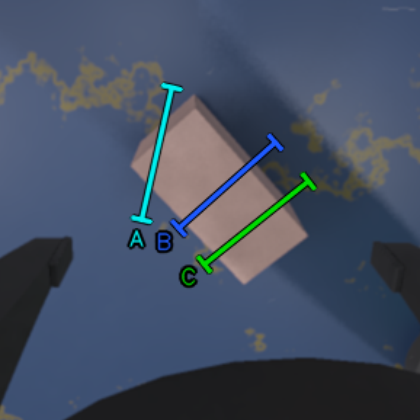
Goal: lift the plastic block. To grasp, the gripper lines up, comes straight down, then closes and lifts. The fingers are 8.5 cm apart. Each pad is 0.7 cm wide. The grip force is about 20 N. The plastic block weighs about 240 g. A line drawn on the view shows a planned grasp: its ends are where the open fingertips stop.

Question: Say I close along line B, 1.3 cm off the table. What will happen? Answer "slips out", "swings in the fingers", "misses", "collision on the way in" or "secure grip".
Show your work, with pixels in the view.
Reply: Open fingertips: (178, 228) and (275, 142)
Way in: clear.
The fingers overlap it by 4.5 cm from their tips.
Width at the pads: 4.7 cm
Once gripped, the pads press on it head-on.
Weight: about 240 g
Center of mass: (218, 185), 0.8 cm horizontally from the middle of where it's gripped
The pads can hold that.
Answer: secure grip
